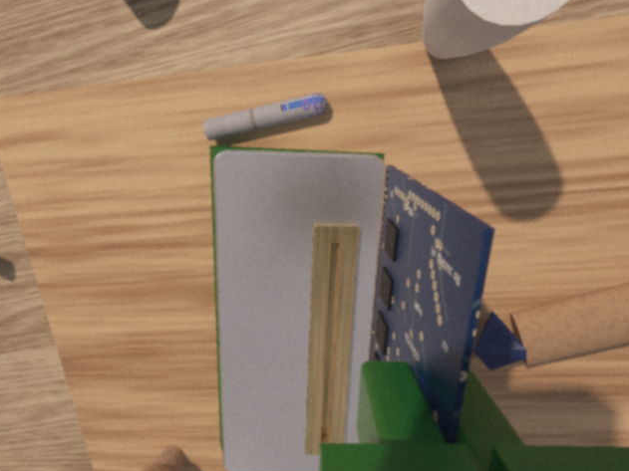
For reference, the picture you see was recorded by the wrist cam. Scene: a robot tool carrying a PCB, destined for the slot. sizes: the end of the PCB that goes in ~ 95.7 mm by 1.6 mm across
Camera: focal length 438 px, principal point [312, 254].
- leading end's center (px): [375, 314]
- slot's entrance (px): [330, 351]
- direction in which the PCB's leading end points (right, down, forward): [-0.06, -0.34, 0.94]
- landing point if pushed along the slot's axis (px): [357, 271]
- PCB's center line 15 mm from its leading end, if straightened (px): [384, 336]
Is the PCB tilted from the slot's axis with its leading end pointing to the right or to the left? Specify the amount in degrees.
0.7 deg left
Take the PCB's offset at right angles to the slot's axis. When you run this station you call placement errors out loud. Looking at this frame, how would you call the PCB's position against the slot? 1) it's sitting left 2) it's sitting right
2
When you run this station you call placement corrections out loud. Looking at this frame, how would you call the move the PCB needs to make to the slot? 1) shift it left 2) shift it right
1
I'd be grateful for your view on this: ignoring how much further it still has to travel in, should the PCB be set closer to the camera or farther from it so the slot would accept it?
farther
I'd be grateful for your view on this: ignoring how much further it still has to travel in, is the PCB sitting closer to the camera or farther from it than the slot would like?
closer
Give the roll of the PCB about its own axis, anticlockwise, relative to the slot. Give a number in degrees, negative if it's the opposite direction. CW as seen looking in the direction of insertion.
0.0
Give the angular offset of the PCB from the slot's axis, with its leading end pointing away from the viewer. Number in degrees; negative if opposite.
-2.2
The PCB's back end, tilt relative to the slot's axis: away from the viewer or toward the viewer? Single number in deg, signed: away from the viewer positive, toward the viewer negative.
2.2
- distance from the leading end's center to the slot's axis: 38.3 mm
